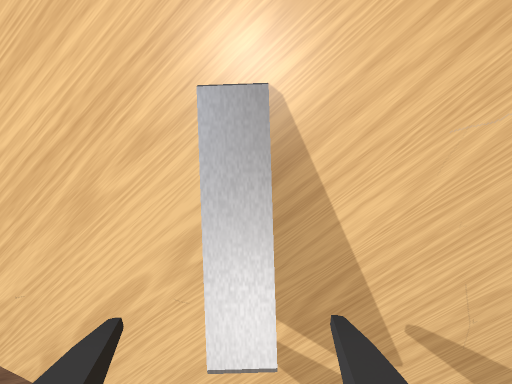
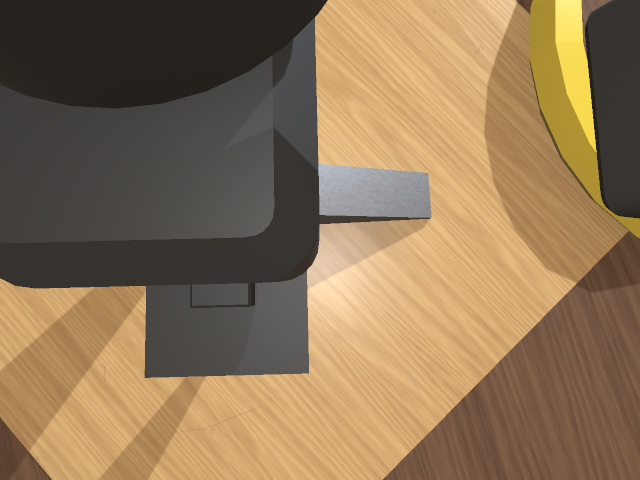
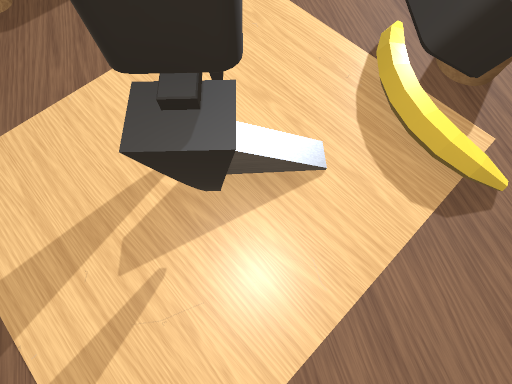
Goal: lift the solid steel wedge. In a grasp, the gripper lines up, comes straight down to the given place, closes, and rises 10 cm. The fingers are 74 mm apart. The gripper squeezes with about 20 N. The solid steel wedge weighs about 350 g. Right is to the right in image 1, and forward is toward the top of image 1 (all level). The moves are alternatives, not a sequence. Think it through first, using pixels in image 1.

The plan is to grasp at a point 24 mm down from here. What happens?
Open fingertips: [143, 275] and [318, 274]
Their height above the table: 3 mm
Way in: clear.
The fingers overlap it by 37 mm from their tips.
Width at the pads: 22 mm
Once gripped, the pads press on it head-on.
Weight: about 350 g
Center of mass: [240, 247], 22 mm horizontally from the middle of where it's gripped
The pads can hold that.
Answer: It's held firmly, and lifts cleanly.

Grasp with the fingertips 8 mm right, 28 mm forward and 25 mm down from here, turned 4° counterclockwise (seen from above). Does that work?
Open fingertips: [153, 224] and [343, 209]
Their height above the table: 2 mm
Way in: clear.
The fingers overlap it by 25 mm from their tips.
Width at the pads: 22 mm
Once gripped, the pads press on it head-on.
Weight: about 350 g
Center of mass: [240, 247], 5 mm horizontally from the middle of where it's gripped
The pads can hold that.
Answer: Yes

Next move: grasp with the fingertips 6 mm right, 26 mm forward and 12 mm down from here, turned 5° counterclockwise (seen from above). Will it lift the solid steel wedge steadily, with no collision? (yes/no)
Open fingertips: [140, 248] and [347, 231]
Their height above the table: 15 mm
Way in: clear.
The fingers overlap it by 13 mm from their tips.
Width at the pads: 22 mm
Once gripped, the pads press on it head-on.
Weight: about 350 g
Center of mass: [240, 247], 4 mm horizontally from the middle of where it's gripped
The pads can hold that.
Answer: yes

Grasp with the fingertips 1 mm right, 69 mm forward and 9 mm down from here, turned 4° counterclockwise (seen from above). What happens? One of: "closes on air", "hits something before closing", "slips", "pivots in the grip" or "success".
Open fingertips: [93, 130] and [351, 108]
Their height above the table: 18 mm
Way in: clear.
Between the pads: nothing. They close 10 mm short of it.
Answer: closes on air

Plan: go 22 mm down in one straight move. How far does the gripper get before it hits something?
Path of the gripper's tip: [226, 320] to [230, 278]
Height above the table: 27 mm to 6 mm
Nothing is in the way.
Answer: All the way
